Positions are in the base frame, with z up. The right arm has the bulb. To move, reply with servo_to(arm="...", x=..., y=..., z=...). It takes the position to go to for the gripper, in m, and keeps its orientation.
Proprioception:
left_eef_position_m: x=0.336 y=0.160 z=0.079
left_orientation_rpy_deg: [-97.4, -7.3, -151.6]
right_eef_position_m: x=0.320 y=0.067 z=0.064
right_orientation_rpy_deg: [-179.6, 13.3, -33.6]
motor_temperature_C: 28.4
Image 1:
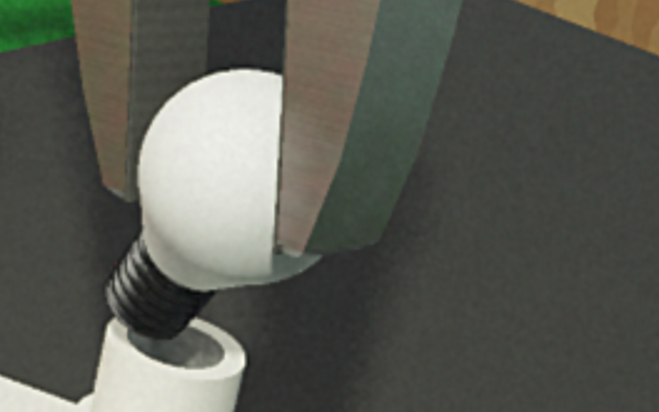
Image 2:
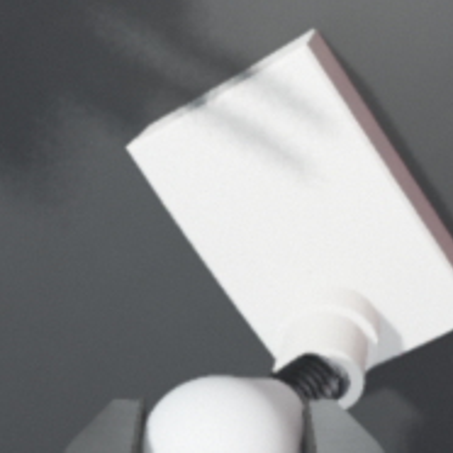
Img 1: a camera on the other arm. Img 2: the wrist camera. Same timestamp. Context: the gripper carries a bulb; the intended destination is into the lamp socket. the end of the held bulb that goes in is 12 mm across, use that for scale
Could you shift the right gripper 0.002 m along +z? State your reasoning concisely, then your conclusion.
Now at x=0.320 y=0.067 z=0.064
Move by x=0.000 y=0.000 z=0.002
x: 0.320 + 0.000 = 0.320
y: 0.067 + 0.000 = 0.067
z: 0.064 + 0.002 = 0.066
Answer: servo_to(arm="right", x=0.320, y=0.067, z=0.066)

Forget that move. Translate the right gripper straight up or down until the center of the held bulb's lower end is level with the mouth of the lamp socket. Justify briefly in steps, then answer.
Now at x=0.320 y=0.067 z=0.064
Move by x=0.000 y=0.000 z=-0.006
x: 0.320 + 0.000 = 0.320
y: 0.067 + 0.000 = 0.067
z: 0.064 - 0.006 = 0.058
Answer: servo_to(arm="right", x=0.320, y=0.067, z=0.058)
